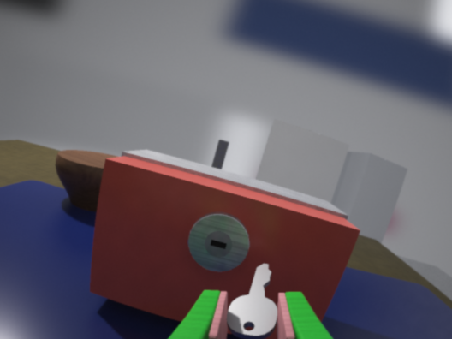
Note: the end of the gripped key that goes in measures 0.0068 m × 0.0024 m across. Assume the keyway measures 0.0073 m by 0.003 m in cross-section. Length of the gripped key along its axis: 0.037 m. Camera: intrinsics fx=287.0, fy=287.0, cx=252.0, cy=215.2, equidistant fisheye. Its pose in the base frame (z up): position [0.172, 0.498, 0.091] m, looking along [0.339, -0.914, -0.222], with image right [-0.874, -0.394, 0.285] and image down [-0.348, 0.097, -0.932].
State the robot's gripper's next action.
Swing the gripped key's back end 14 deg right and 21 deg to the near side, pivoting on its tip. Twist it 16 deg clockwise, as seen from its back end. Shift the gripped key 21.2 mm left and 6.4 mm to the near side. Then slide it straight in.

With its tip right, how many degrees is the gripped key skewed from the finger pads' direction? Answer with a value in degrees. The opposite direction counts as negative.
+11

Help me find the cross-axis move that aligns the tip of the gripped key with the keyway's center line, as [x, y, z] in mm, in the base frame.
[19.7, 9.9, 0.1]

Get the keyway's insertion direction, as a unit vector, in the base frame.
[0.45, -0.89, 0.00]
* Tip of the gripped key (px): [265, 265]
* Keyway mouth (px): [218, 244]
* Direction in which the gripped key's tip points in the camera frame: [0.21, -0.55, 0.81]
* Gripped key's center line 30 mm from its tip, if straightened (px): [273, 301]
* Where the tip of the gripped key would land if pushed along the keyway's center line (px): [264, 256]
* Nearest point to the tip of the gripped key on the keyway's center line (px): [216, 252]
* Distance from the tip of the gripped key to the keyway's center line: 22.1 mm
